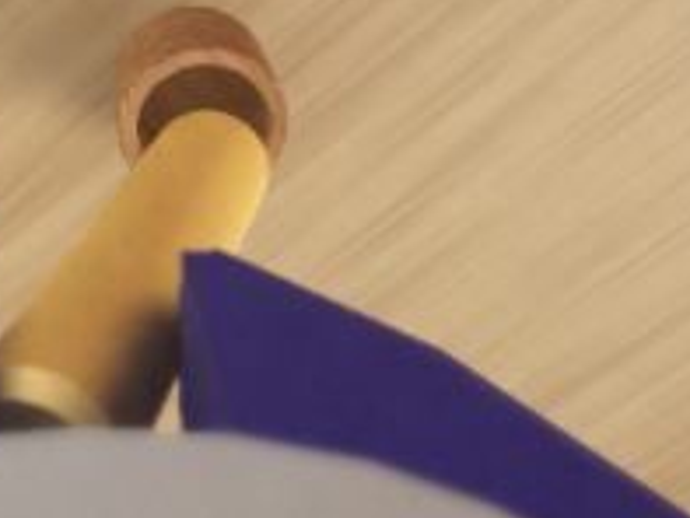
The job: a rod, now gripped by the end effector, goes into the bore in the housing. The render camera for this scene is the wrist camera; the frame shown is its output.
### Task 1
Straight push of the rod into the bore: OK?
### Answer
No. Tilt the rod's back end 15° right and 10° to the far side, pivoting on its leading end. Then guide it straight in.

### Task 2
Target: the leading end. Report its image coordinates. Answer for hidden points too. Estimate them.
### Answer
(212, 163)

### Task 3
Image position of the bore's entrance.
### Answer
(203, 128)

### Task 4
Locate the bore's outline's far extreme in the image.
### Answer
(218, 186)

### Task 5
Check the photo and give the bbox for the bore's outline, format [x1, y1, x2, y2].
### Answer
[137, 66, 269, 188]

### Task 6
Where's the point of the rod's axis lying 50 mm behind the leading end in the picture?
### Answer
(123, 307)

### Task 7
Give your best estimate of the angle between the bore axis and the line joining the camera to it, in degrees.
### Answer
23°

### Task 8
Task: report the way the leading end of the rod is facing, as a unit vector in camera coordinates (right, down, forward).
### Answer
[0.30, -0.30, 0.91]

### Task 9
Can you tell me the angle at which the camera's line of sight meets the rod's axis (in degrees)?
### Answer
21°

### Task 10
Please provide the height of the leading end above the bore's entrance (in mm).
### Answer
13 mm
